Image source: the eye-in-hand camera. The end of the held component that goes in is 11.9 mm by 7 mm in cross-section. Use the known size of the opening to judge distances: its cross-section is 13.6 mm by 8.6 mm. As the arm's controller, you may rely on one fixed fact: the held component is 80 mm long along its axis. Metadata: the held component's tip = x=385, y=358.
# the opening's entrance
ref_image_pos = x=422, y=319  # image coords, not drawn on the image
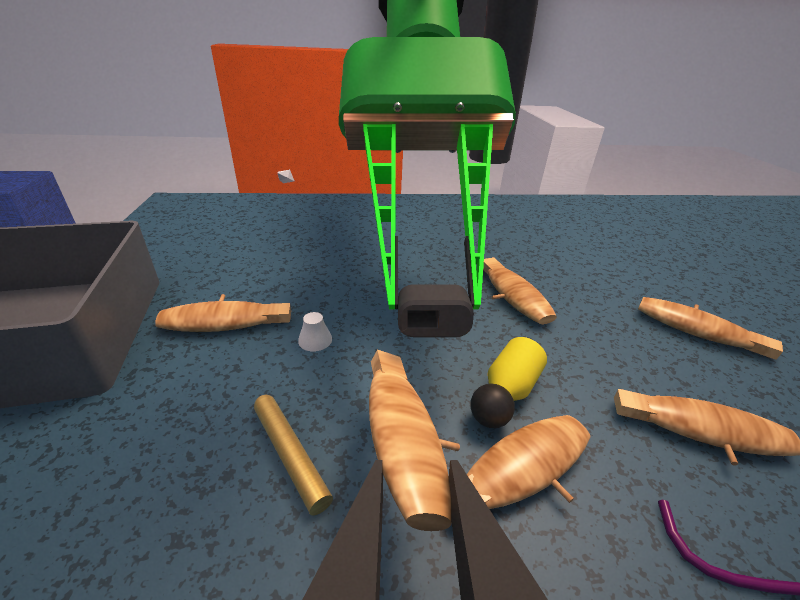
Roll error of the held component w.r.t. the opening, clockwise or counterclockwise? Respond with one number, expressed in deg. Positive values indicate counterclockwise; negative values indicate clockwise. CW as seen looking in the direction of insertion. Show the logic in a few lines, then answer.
Across its tip, its midline runs from x=374, y=355 to x=396, y=362
Matched to the opening, that would run from x=373, y=360 to x=397, y=357
So it's rolled about 27° clockwise
=> -27
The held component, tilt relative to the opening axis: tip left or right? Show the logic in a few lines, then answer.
Tip at x=385, y=358
50 mm back along its center line: x=407, y=441
If it were straight, that would be at x=381, y=443
The difference has a component of 26.3 px right
At about 2.87 px/mm, that's 26.3 / 2.87 = 9.2 mm
Its back end leans asin(9.2 / 50) = 11° that way, so its tip points left
=> Left
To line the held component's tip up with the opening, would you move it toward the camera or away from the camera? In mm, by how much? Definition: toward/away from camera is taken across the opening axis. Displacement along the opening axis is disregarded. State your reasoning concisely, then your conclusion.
Tip at x=385, y=358, opening at x=422, y=319
Gap along the axis ≈ 1.3 mm
Pushed straight in, it lands at x=385, y=357
Its miss has a component of 36.8 px away from the camera
Scale that way ≈ 1.88 px/mm
Offset = 36.8 / 1.88 = 19.6 mm
=> 19.6 mm toward
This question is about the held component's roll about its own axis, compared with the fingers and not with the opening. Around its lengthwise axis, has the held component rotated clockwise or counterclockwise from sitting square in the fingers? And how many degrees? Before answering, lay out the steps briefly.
Across its tip, its midline runs from x=374, y=355 to x=396, y=362
Square in the fingers, that would run from x=373, y=360 to x=397, y=357
So it's rolled about 27° clockwise
=> 27° clockwise
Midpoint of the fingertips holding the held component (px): x=415, y=473
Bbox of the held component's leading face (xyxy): [371, 349, 399, 367]
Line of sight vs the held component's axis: 37°
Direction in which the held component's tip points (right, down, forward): [-0.18, -0.44, 0.88]
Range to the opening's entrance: 17.5 cm
